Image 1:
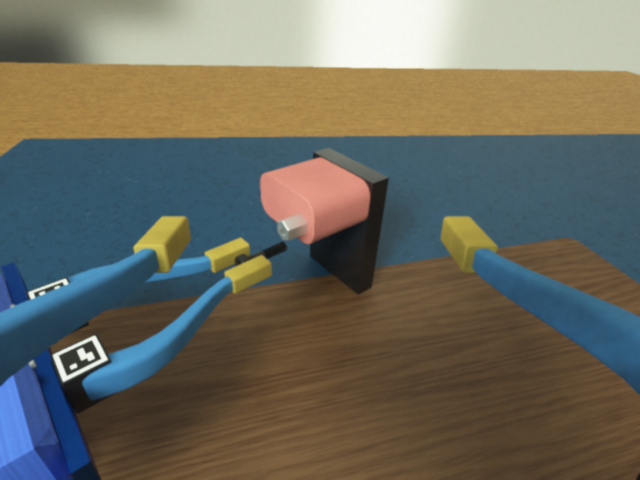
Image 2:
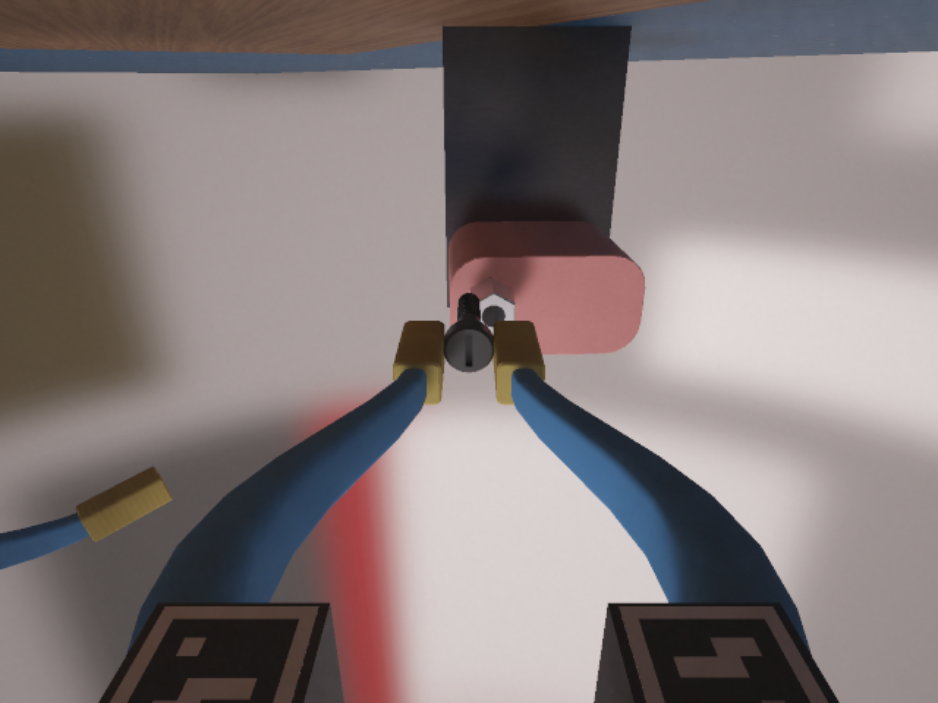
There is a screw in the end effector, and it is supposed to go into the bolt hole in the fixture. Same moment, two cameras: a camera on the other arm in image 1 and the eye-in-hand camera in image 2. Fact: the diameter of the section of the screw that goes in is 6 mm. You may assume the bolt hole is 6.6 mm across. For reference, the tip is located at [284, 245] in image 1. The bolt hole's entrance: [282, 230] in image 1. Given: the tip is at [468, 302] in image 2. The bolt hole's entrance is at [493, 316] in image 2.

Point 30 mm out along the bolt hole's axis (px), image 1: [238, 248]
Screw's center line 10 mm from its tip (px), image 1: [270, 252]
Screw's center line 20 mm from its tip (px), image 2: [468, 331]
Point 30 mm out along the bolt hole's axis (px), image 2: [503, 364]
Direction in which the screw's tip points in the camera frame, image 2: [0.00, -0.42, 0.91]
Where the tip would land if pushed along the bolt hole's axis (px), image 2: [468, 298]
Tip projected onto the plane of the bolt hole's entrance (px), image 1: [289, 243]

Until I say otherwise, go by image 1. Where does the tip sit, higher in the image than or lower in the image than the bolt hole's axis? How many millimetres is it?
8.6 mm lower

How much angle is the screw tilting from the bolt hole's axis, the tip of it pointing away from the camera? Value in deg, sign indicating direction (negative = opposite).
1.8

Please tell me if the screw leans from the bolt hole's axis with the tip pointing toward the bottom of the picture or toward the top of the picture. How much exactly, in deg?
1.5° up

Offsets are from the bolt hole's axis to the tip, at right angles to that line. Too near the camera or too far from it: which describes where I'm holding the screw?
Too near the camera.

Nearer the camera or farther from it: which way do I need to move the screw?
Farther from it.

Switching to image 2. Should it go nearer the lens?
No

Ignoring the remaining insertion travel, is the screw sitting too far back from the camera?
No.
